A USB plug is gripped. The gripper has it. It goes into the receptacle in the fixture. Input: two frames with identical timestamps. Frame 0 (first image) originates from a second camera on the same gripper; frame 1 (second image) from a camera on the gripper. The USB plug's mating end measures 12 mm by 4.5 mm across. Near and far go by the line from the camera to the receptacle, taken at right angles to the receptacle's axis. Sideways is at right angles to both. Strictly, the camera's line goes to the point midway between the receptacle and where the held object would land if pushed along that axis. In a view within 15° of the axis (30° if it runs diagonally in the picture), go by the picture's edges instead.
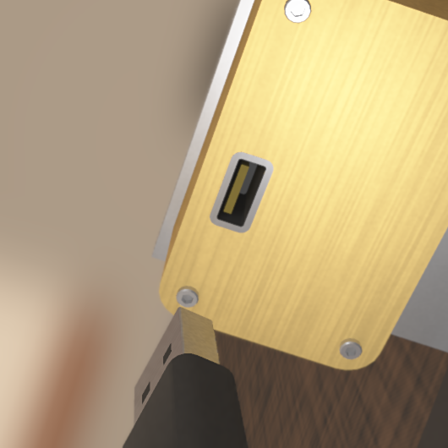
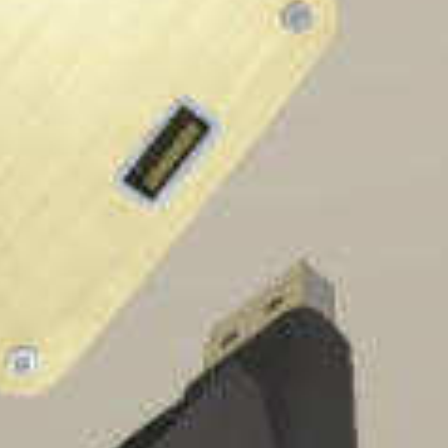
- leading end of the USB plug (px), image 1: (173, 354)
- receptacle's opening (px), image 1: (241, 193)
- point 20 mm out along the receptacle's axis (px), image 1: (235, 257)
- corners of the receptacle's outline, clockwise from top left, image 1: (239, 157), (267, 166), (242, 227), (215, 218)
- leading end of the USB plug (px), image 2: (270, 310)
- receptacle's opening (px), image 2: (167, 153)
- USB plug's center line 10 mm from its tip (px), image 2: (267, 361)
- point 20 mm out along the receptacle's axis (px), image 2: (185, 199)
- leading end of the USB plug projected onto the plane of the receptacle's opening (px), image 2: (207, 182)
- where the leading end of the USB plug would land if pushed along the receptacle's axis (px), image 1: (205, 181)
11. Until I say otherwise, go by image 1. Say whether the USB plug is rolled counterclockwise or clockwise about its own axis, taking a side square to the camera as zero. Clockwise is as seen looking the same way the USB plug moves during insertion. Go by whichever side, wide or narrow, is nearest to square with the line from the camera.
clockwise
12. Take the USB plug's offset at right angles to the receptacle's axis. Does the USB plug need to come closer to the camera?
No.
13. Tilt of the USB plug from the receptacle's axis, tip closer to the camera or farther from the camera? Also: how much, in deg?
farther, 10°
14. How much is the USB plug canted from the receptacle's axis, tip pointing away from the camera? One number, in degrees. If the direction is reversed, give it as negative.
10
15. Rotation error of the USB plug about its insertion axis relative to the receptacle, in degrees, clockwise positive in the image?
+9
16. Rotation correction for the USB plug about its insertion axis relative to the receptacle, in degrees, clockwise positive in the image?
-9
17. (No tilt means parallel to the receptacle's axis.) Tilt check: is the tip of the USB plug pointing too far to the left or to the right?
left
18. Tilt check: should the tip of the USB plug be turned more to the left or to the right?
right
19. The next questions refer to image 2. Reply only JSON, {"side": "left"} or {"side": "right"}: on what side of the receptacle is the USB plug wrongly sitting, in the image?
{"side": "right"}
